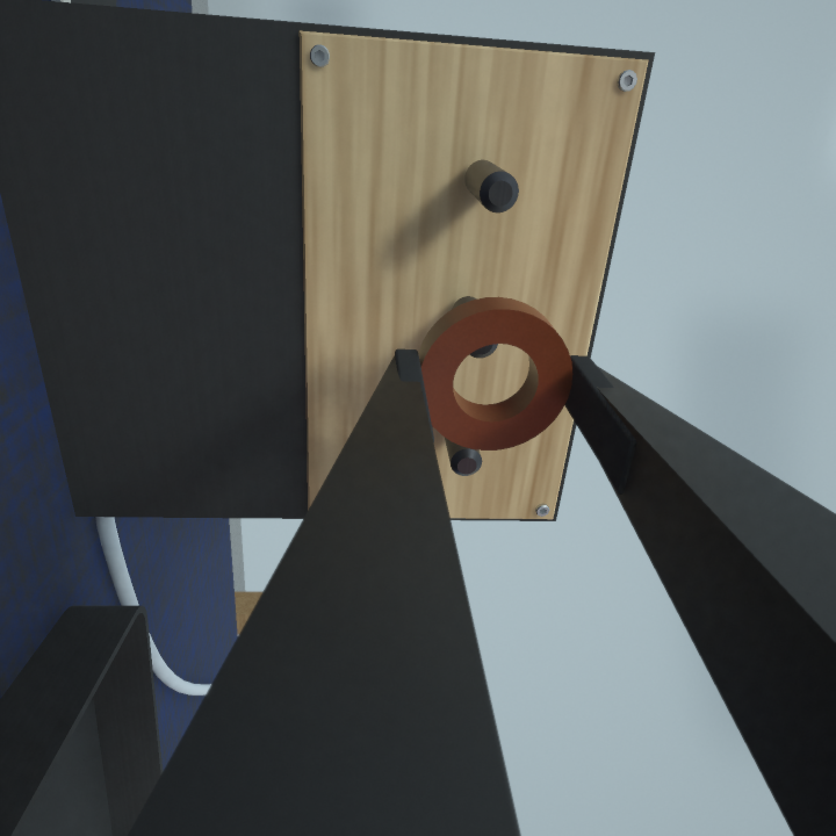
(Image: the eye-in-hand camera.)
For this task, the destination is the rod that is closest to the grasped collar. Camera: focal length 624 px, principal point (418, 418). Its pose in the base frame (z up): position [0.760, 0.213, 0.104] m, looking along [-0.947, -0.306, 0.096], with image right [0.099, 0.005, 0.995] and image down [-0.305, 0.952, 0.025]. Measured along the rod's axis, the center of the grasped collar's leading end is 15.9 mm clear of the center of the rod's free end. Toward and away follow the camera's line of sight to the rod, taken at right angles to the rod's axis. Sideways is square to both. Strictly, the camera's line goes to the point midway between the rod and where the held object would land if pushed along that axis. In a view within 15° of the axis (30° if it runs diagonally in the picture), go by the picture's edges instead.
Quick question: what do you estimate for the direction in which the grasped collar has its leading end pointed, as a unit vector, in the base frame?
[-0.70, -0.72, 0.00]
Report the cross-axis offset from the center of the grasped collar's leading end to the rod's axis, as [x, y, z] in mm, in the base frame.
[0.3, -0.3, 0.7]
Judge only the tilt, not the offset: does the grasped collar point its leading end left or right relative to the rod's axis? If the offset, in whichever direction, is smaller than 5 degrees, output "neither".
neither
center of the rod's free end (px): (482, 344)
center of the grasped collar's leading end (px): (489, 368)
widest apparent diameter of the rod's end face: 22 px
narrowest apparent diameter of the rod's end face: 20 px
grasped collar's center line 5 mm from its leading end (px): (492, 376)
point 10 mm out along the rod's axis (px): (488, 358)
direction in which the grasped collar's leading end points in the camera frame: [-0.07, -0.47, 0.88]
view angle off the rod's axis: 24 degrees
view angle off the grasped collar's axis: 26 degrees
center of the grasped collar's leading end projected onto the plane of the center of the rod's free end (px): (479, 345)
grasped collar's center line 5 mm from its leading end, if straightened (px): (492, 376)
